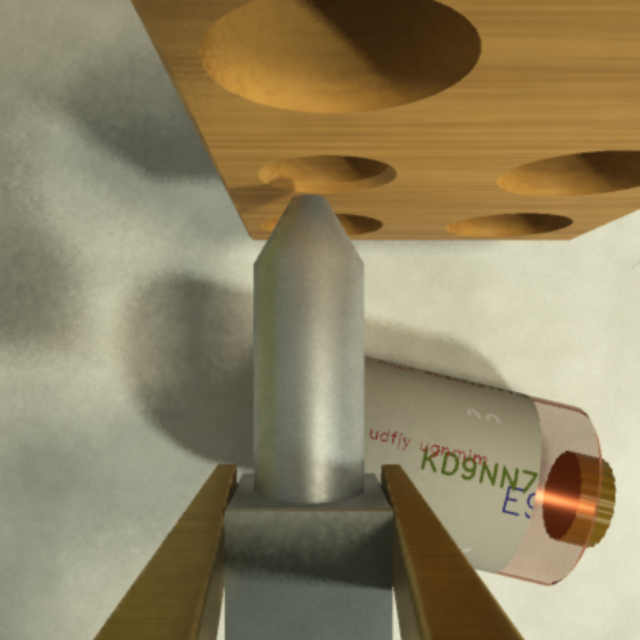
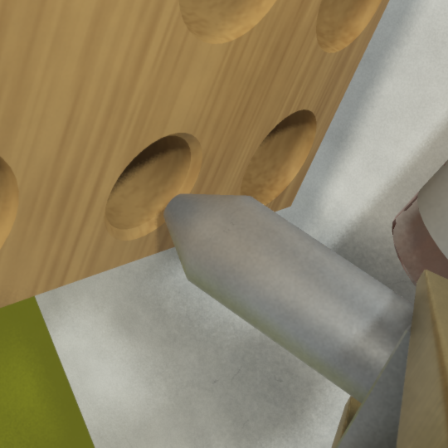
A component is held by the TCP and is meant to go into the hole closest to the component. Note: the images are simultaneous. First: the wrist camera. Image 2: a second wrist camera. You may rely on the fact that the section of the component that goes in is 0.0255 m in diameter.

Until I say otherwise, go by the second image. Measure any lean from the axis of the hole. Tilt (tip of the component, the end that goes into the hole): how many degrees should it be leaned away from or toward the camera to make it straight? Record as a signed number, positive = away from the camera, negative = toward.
1.8°

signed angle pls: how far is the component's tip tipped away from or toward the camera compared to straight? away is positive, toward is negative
-1.8°

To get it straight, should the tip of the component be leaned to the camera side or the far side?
Lean it 1.8° to the far side.

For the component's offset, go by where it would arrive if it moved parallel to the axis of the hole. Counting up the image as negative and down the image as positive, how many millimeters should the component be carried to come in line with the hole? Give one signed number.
-1.2 mm

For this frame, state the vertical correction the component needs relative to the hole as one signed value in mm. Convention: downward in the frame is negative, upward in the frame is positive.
+1.2 mm

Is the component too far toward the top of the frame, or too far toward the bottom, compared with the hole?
Too far toward the bottom

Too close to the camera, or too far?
Too far.

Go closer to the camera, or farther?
Closer.
